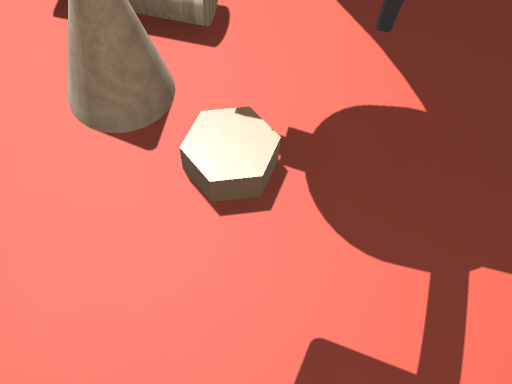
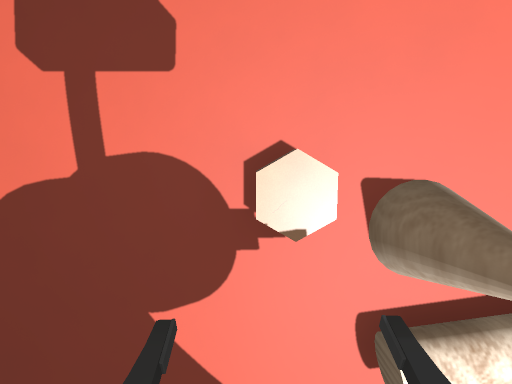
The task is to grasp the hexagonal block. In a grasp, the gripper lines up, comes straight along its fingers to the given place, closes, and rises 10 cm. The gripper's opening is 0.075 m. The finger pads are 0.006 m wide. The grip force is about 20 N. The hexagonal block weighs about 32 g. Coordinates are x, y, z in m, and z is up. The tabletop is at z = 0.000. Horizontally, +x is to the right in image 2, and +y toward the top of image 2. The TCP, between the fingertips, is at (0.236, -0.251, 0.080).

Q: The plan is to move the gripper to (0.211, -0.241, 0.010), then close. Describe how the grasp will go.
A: A finger hits the hexagonal block on the way in.
